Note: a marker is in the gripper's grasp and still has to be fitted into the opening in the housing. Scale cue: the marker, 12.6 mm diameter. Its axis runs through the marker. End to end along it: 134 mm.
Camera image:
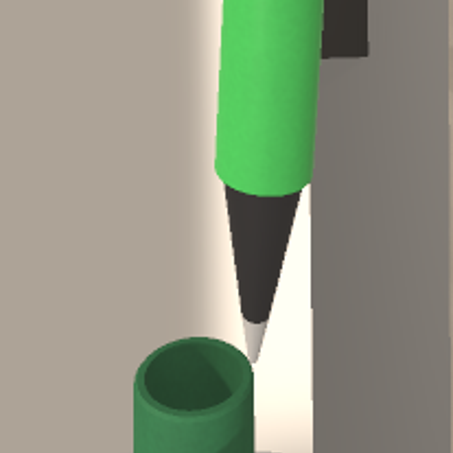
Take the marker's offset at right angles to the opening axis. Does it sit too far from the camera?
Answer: No.
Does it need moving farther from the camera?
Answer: Yes.
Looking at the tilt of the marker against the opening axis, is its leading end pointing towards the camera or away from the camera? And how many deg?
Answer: away, 9°
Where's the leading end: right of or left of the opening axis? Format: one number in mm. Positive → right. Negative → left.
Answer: 7.8
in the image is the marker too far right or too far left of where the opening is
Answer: too far right
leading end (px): [252, 359]
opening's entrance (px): [194, 373]
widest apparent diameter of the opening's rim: 99 px
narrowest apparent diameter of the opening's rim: 68 px
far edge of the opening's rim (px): [196, 341]
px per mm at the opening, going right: 7.6
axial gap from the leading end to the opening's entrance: 2.1 mm
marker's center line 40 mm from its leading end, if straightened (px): [249, 50]
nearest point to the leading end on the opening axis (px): [194, 356]
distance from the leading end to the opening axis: 7.8 mm
